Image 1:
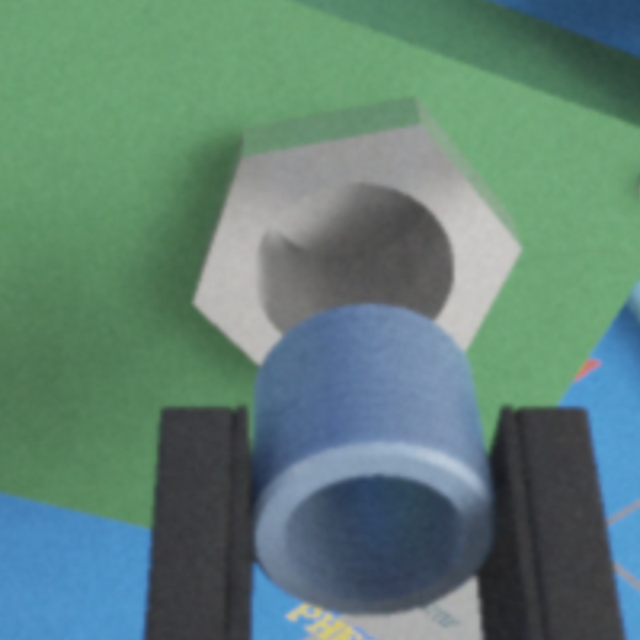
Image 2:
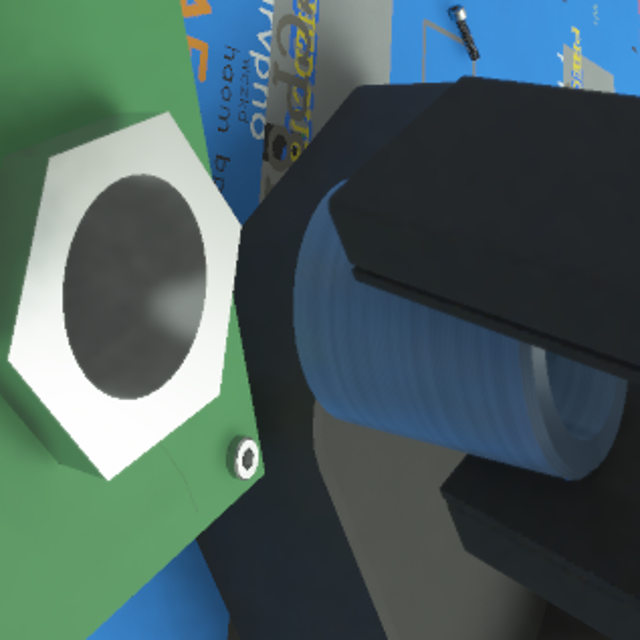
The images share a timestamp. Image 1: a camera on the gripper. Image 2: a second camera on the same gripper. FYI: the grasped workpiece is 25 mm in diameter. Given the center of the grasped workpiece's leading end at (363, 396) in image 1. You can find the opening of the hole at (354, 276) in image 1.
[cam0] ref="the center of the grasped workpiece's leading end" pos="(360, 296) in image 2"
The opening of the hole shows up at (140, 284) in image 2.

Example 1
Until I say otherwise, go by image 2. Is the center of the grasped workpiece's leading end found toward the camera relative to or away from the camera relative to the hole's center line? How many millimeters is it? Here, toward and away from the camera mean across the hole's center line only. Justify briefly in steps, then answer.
Image 2: leading end at (360, 296), hole at (140, 284)
Image 1: leading end at (363, 396), hole at (354, 276)
Let g be the gap along the axis, d the offset away from image 2's camera, and s the offset downward in image 2
s ≈ -2.0 mm
In image 2 it looks 23.5 mm out along the axis: 0.75 g + 0.66 d + 0.01 s = 23.5
In image 1 it looks 13.4 mm out along the axis: 0.52 g - 0.54 d + 0.66 s = 13.4
Solving: g = 30.0 mm, d = 1.6 mm
=> Away, 1.6 mm
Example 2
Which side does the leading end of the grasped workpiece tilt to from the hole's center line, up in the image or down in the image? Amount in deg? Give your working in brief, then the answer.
Leading end at (360, 296)
10 mm back along its center line: (449, 309)
If it were straight, that would be at (450, 307)
The difference has a component of 2.1 px down in the image
At about 10.55 px/mm, that's 2.1 / 10.55 = 0.2 mm
Its tail end leans asin(0.2 / 10) = 1° that way, so its leading end points up in the image
=> Up, 1°
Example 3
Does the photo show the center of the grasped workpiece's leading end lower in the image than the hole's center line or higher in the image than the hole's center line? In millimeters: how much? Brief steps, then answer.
Leading end at (360, 296), hole at (140, 284)
Gap along the axis ≈ 29.8 mm
Pushed straight in, it lands at (150, 268)
Its miss has a component of 16.4 px up in the image
Scale that way ≈ 8.25 px/mm
Offset = 16.4 / 8.25 = 2.0 mm
=> Higher, 2.0 mm
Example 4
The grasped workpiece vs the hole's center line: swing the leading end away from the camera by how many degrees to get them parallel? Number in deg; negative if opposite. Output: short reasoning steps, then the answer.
Leading end at (360, 296)
10 mm back along its center line: (449, 309)
If it were straight, that would be at (450, 307)
The difference has a component of 0.9 px toward the camera
At about 4.54 px/mm, that's 0.9 / 4.54 = 0.2 mm
Its tail end leans asin(0.2 / 10) = 1° that way, so its leading end points away from the camera
=> -1
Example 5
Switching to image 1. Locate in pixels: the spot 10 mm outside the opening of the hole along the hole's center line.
(357, 318)
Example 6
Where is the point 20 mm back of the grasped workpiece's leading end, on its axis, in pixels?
(372, 521)
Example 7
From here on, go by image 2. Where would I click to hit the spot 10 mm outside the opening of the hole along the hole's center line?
(202, 293)
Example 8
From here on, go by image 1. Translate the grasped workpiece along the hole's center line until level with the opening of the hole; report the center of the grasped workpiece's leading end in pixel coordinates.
(353, 259)
